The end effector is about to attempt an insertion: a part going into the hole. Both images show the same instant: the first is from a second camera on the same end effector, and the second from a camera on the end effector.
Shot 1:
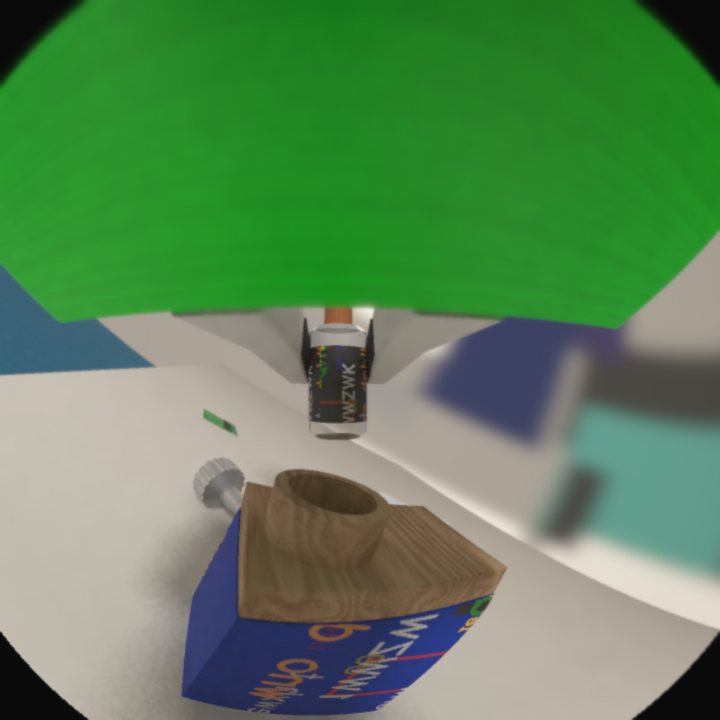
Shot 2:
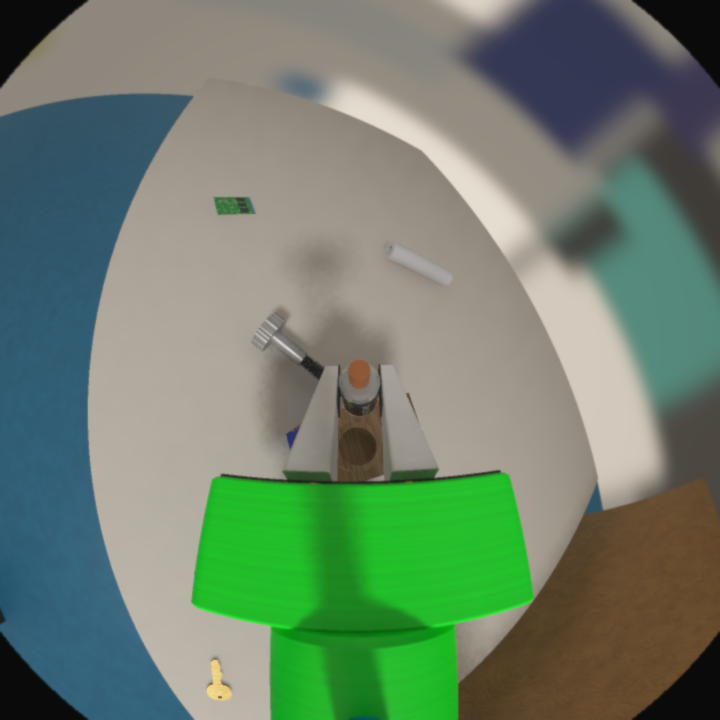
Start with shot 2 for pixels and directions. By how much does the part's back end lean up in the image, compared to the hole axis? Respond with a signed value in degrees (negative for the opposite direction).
1
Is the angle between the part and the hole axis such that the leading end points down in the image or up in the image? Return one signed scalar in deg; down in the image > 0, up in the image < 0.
1
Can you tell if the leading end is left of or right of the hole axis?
Left
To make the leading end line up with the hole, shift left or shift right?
Right
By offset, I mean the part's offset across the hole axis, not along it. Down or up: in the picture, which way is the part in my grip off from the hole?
up
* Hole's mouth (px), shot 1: (333, 492)
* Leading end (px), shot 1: (337, 436)
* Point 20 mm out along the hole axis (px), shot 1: (353, 425)
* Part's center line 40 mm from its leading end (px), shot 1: (338, 326)
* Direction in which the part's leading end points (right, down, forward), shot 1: [0.00, 0.99, -0.11]
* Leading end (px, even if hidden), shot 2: (359, 402)
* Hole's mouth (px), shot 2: (358, 446)
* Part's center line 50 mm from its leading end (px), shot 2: (359, 370)
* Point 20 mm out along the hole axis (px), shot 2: (367, 442)
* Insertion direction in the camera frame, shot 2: [-0.28, 0.40, 0.87]
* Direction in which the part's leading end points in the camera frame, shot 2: [0.00, 0.43, 0.90]
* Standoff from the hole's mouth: 1.12 cm
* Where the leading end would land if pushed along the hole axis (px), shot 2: (355, 406)
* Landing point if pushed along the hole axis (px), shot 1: (329, 464)
